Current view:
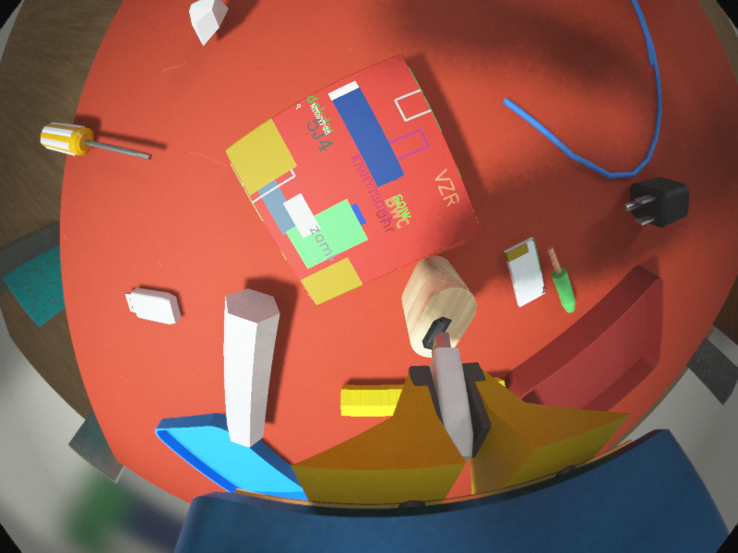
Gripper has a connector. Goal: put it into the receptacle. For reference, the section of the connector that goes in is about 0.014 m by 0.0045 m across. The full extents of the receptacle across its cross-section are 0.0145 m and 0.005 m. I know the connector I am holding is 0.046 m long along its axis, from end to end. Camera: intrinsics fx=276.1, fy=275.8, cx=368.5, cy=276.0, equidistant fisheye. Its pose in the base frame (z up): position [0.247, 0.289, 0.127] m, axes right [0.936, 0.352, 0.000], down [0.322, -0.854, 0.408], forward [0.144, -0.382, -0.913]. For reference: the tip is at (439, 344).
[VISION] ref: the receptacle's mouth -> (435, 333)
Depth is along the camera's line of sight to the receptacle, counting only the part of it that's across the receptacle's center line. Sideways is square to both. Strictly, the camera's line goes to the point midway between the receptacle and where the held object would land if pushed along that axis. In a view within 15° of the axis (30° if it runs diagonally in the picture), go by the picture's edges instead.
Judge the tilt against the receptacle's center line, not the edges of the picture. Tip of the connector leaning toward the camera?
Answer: Yes

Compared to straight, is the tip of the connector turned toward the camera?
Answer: Yes

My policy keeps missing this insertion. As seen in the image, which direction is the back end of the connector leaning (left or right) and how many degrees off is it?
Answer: Left, 8.3 degrees

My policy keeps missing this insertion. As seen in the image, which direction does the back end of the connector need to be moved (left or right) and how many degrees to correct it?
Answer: Right, 8.3 degrees

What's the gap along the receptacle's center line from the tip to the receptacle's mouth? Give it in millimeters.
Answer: 10.1 mm

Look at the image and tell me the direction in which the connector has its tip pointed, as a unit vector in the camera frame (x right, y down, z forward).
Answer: [0.06, -0.61, 0.79]

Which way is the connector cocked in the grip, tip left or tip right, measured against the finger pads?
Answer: Right

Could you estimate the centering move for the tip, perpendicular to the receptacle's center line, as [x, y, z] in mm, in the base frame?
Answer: [1.6, -1.9, 0.0]

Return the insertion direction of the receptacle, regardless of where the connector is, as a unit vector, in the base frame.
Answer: [0.00, 0.00, -1.00]

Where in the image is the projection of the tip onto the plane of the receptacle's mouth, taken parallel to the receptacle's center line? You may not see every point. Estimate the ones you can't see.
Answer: (433, 329)

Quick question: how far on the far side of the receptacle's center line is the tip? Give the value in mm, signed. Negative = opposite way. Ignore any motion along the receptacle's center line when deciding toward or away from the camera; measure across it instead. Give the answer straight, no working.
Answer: -2.5

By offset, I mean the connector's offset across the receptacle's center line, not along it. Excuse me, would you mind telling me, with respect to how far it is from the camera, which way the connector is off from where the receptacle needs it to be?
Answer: Too near the camera

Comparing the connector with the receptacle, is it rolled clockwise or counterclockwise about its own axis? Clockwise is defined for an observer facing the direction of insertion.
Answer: Counterclockwise

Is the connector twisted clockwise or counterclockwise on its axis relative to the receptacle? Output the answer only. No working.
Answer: Counterclockwise

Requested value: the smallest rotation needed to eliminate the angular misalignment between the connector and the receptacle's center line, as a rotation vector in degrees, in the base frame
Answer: [-14, -1, 0]
